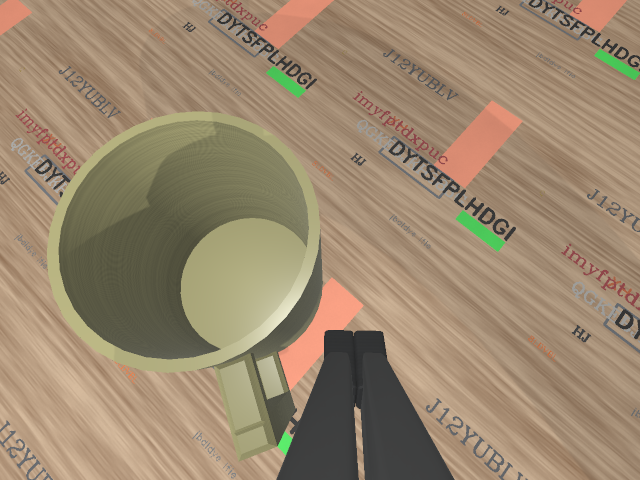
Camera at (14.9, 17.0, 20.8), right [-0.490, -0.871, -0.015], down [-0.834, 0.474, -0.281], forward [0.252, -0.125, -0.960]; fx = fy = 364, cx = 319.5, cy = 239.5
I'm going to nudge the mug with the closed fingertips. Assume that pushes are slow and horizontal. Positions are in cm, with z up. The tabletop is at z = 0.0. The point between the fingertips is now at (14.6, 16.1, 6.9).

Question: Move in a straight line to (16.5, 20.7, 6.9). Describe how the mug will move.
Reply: It slides, and turns clockwise by about 30° (seen from above).

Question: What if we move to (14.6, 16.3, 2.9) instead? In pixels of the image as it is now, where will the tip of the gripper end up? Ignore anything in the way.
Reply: (343, 344)
